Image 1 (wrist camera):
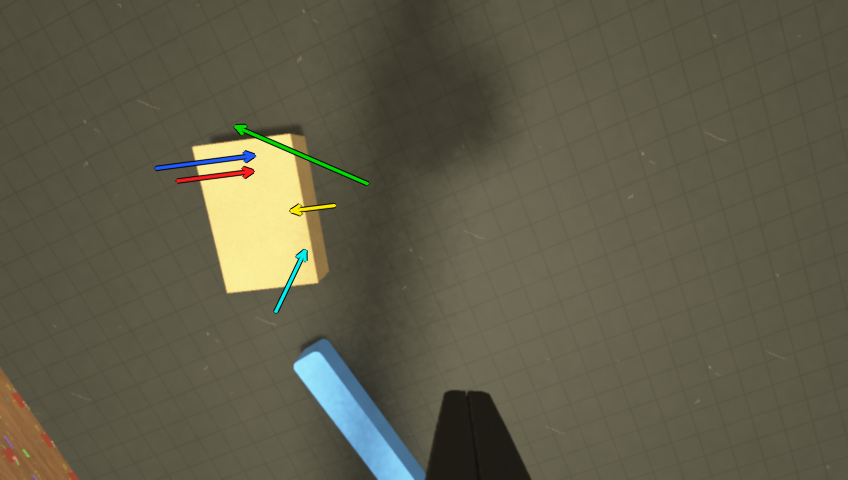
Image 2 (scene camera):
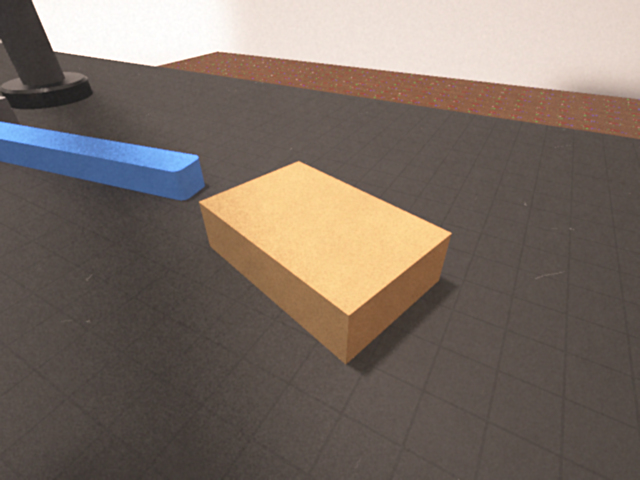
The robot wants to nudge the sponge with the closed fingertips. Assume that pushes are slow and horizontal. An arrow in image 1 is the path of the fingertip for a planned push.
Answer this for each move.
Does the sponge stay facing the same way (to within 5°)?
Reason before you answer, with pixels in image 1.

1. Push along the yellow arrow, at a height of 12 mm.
Center of mass: (266, 214)
Path: (334, 205) to (291, 210)
The line of the push goes through the center of mass.
That leaves almost no lever to turn it.
Answer: Yes
